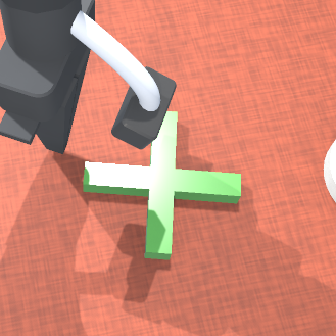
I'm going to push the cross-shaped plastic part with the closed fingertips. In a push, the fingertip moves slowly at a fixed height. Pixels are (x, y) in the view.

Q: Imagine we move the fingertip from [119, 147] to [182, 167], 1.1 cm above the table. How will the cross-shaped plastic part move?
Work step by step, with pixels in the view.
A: In the view, it goes mostly right.
The center of mass is at [161, 182].
The push's line passes above the center of mass.
Pushing right, above the center of mass, turns it clockwise.
Answer: It slides, and turns clockwise by about 30° (seen from above).
